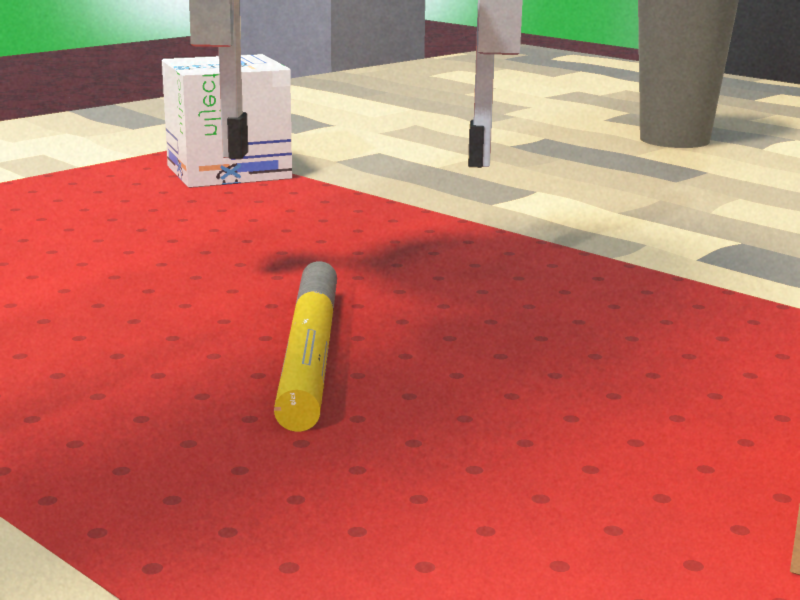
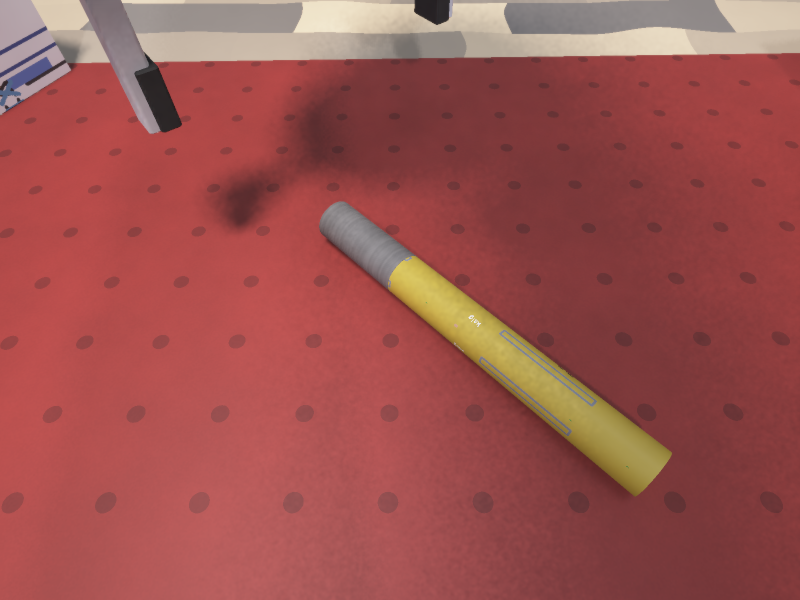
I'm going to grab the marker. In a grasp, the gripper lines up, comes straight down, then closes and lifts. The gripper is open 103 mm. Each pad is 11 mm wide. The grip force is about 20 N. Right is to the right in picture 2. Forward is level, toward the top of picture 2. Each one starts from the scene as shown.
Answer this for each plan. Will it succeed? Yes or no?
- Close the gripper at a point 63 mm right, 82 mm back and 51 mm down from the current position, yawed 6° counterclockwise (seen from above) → Yes
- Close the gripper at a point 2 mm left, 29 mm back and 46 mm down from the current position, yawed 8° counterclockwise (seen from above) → No
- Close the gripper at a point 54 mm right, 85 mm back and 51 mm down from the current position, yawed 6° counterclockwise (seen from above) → Yes
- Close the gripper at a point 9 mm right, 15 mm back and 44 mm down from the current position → No
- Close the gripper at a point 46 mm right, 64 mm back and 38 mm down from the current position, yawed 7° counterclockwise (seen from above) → No
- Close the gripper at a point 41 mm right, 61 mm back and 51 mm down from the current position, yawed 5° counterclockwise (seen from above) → Yes
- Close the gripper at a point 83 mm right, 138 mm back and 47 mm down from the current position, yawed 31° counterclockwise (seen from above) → No
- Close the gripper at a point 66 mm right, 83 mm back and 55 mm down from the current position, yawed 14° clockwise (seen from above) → Yes
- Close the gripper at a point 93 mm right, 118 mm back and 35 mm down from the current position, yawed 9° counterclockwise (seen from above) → No
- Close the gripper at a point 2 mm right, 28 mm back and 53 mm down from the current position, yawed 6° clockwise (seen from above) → Yes
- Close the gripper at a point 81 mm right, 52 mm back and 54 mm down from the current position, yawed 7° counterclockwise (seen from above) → Yes
